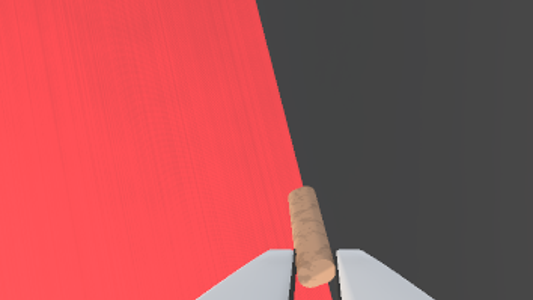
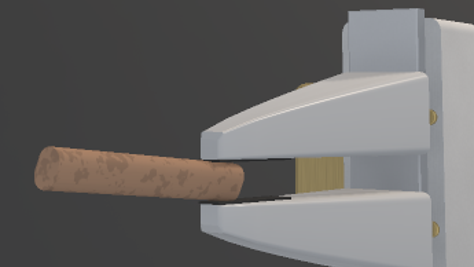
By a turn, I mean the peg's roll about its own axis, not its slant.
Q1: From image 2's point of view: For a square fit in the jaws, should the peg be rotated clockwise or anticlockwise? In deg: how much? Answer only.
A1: anticlockwise, 19°
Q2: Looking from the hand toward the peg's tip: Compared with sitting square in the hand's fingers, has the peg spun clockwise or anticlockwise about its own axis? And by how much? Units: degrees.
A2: anticlockwise, 19°
